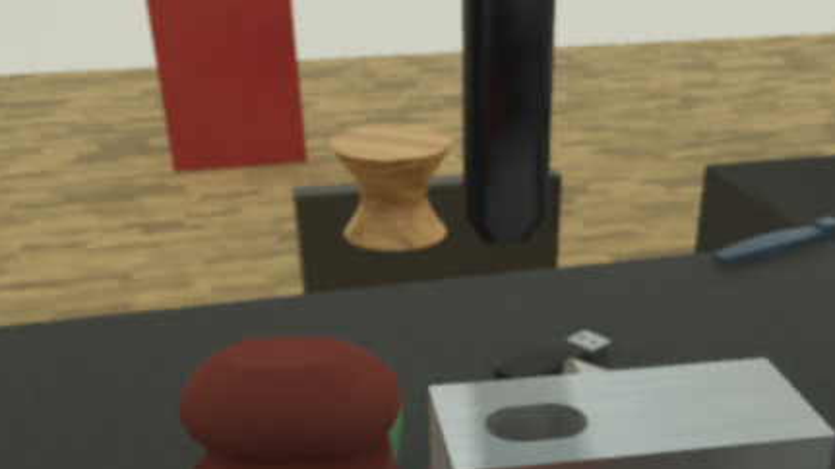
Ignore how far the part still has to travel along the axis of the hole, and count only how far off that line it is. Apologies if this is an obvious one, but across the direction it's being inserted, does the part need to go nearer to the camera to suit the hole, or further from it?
nearer

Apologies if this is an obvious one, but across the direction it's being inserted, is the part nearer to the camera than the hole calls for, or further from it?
further

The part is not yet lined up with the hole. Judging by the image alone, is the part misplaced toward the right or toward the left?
Toward the left

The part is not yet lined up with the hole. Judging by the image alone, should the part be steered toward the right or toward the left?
Toward the right

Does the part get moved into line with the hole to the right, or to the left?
right
